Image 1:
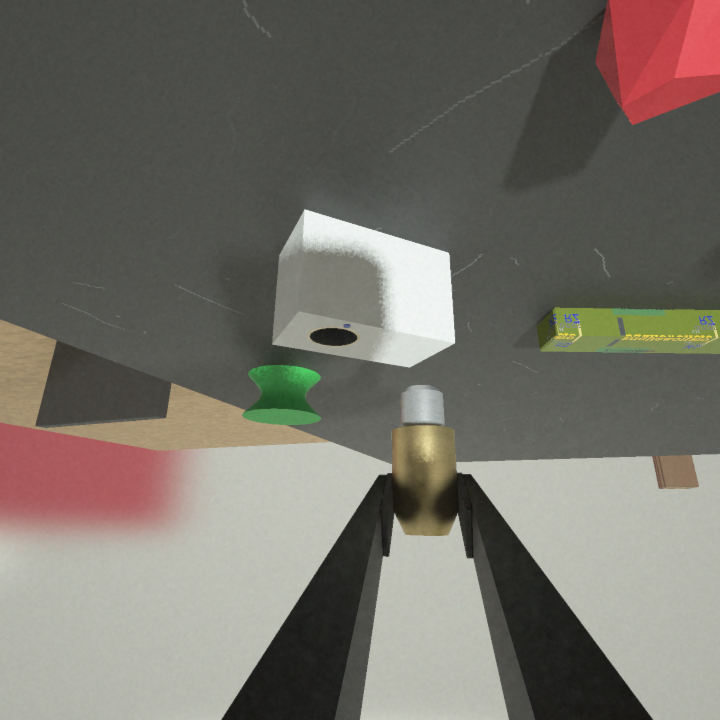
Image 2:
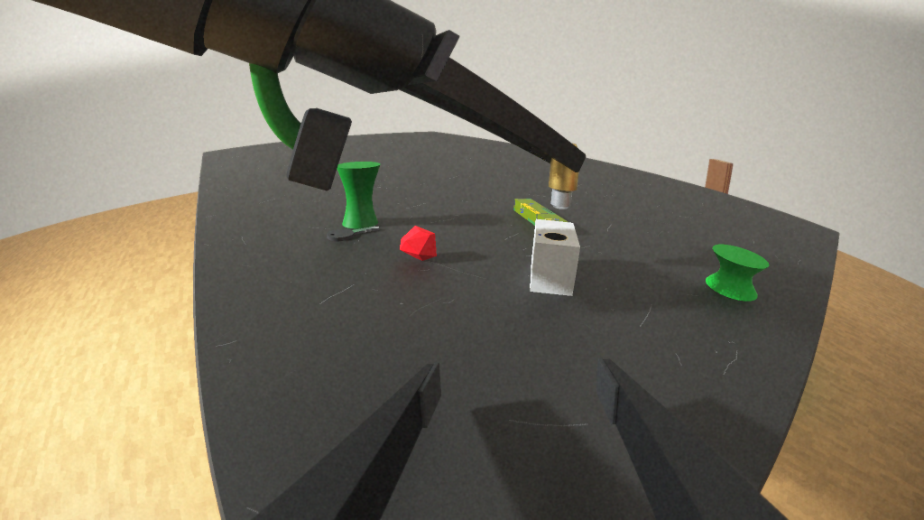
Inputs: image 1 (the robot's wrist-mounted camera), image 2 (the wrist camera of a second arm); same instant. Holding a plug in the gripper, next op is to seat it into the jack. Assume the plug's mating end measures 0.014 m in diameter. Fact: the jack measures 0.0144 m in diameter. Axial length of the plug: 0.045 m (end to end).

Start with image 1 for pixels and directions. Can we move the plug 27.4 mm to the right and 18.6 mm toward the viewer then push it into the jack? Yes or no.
No. That move goes the wrong way. Shift the plug 27.4 mm to the left and 18.6 mm toward the viewer. Then slide it straight in.
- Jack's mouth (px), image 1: (333, 337)
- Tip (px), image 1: (421, 388)
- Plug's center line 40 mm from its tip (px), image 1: (426, 517)
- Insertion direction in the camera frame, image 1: [0.01, -0.94, 0.33]
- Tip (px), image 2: (560, 207)
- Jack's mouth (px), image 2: (555, 236)
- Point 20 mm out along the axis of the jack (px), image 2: (559, 205)
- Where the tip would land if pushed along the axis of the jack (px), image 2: (558, 222)
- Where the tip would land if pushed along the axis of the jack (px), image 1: (419, 357)

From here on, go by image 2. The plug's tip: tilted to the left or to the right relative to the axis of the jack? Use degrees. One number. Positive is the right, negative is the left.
0
